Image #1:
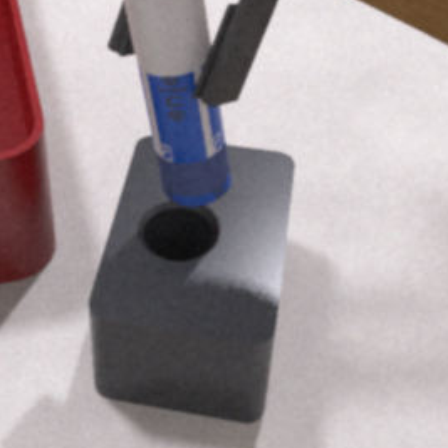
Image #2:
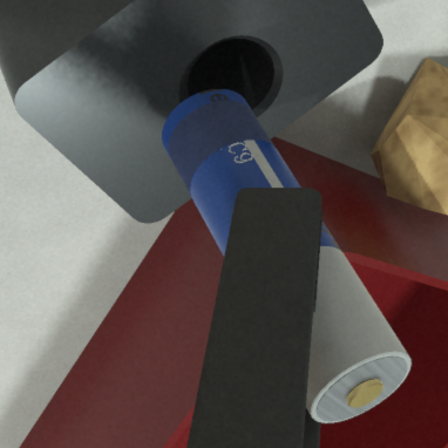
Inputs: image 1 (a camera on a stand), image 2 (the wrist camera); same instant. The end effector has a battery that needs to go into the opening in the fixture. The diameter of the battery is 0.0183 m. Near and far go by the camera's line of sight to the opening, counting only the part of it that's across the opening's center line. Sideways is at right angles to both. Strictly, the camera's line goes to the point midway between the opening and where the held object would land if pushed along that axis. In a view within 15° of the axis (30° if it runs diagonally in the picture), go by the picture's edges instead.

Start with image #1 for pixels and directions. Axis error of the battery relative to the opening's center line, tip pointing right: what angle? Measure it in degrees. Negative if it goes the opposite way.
9
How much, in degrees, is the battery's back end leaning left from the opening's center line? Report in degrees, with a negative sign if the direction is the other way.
9
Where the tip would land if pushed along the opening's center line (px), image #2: (190, 100)
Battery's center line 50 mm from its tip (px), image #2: (320, 318)
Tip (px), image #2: (205, 124)
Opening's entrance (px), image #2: (234, 83)
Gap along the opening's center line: 9 mm
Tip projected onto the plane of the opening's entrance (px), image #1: (196, 207)
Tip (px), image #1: (197, 183)
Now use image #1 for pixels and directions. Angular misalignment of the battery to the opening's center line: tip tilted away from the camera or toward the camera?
Toward
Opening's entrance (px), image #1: (178, 230)
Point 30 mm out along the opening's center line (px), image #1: (180, 148)
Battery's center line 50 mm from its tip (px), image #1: (169, 25)
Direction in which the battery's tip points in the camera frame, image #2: [-0.48, -0.72, 0.51]
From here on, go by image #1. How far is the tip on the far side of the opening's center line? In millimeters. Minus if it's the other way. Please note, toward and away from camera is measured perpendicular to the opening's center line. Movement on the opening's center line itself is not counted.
9
